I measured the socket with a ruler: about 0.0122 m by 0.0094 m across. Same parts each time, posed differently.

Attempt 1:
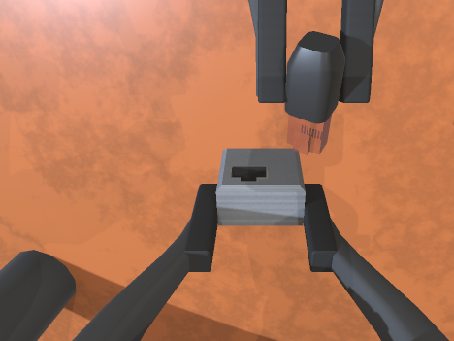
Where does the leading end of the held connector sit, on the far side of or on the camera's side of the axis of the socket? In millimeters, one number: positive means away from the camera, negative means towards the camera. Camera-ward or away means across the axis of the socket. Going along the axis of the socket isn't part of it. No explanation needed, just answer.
-1
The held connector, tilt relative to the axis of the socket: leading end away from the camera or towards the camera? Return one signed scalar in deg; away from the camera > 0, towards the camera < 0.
15
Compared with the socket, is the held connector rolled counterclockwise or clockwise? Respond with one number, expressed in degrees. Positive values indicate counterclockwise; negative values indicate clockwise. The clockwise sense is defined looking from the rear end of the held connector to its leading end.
-29
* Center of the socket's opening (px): [248, 172]
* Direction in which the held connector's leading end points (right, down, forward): [0.00, 0.69, 0.73]

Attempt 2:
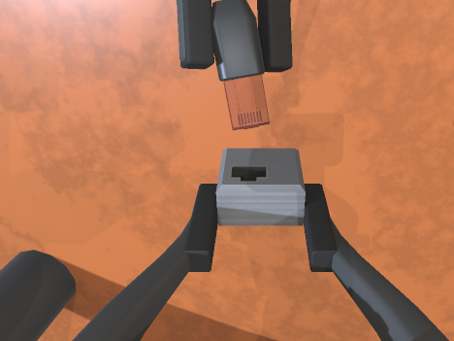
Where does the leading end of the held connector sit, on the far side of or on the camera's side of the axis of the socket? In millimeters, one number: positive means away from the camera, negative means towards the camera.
-5
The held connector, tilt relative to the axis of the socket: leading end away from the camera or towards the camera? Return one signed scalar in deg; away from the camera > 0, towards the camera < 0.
-19
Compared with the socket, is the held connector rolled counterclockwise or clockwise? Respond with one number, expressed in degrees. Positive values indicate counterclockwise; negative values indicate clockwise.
3
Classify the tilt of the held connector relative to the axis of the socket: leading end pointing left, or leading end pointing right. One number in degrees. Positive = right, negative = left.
9
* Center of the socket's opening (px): [248, 172]
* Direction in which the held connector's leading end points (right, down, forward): [0.17, 0.96, 0.23]

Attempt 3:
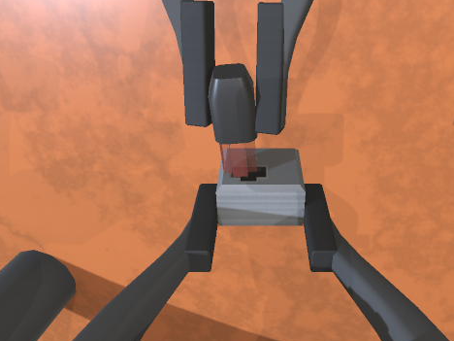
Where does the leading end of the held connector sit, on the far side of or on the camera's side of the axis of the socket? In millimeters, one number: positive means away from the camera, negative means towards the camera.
2
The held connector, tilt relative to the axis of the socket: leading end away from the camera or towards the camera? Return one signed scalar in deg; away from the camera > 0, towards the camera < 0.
8
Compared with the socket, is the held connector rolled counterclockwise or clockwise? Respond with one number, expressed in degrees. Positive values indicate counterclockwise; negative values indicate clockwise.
3
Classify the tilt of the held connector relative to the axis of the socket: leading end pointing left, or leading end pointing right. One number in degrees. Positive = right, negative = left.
4
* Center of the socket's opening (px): [248, 172]
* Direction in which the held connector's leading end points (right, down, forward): [0.06, 0.76, 0.64]

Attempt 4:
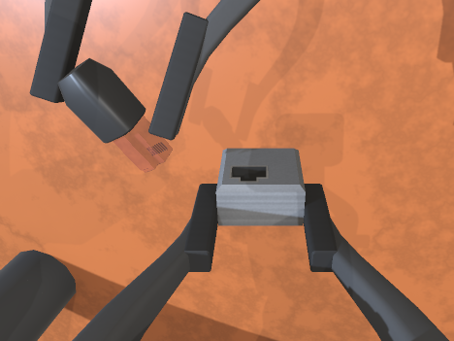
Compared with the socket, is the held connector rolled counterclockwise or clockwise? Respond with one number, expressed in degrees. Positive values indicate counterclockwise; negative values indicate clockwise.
-17
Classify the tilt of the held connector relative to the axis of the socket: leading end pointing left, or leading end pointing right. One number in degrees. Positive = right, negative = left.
32
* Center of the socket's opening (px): [248, 172]
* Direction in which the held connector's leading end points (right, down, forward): [0.53, 0.70, 0.49]

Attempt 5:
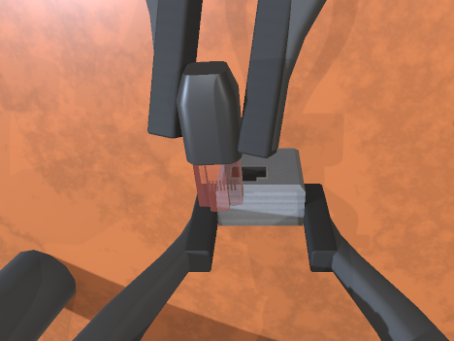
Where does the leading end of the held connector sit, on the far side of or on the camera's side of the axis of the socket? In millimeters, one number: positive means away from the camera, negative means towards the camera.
-29
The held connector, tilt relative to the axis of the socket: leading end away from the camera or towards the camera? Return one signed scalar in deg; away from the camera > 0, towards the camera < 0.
0
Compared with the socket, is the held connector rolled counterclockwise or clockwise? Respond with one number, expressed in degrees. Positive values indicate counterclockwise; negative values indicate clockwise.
0
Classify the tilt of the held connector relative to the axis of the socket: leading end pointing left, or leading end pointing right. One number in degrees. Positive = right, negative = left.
3
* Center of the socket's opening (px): [248, 172]
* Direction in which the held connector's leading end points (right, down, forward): [0.05, 0.85, 0.53]

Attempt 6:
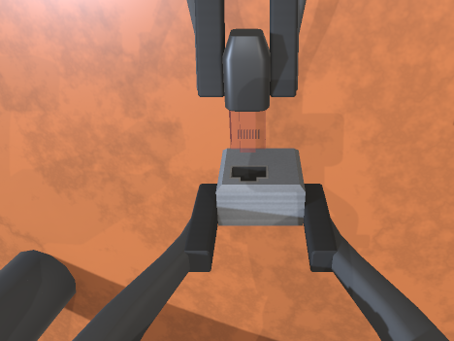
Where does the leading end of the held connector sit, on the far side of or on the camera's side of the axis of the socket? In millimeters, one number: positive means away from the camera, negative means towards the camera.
0
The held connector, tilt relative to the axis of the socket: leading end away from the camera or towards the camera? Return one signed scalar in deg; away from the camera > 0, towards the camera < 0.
0
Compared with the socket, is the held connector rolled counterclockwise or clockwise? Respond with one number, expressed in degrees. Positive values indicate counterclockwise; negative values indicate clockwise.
0
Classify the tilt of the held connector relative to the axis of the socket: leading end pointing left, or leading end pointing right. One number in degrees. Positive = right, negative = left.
0
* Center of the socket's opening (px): [248, 172]
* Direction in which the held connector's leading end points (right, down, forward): [0.00, 0.85, 0.53]

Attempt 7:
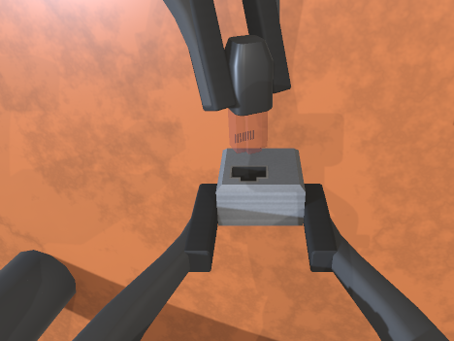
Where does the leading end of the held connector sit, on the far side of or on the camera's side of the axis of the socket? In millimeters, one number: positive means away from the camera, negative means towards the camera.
5
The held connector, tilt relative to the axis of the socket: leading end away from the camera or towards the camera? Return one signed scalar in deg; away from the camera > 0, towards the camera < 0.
0
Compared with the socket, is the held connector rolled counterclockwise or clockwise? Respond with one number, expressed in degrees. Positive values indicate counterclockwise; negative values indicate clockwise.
26
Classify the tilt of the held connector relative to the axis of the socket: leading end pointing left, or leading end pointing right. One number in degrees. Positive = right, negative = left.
0
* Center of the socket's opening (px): [248, 172]
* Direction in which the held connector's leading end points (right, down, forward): [0.00, 0.85, 0.53]

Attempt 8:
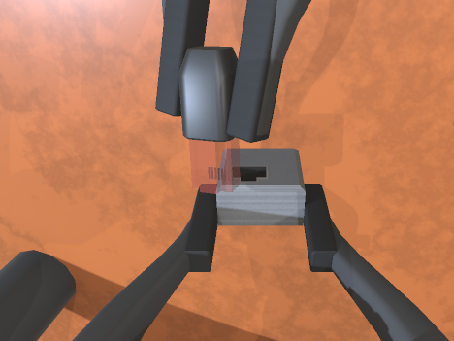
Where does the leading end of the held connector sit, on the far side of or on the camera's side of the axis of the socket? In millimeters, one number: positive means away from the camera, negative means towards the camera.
-26
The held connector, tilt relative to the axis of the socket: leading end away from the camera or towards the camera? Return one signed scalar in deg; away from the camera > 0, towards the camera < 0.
-11
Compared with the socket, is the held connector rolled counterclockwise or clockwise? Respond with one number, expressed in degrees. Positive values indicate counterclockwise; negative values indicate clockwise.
-16
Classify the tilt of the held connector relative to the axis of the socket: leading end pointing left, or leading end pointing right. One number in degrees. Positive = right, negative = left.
-1
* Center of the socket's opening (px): [248, 172]
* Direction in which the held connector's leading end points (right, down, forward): [0.00, 0.93, 0.36]
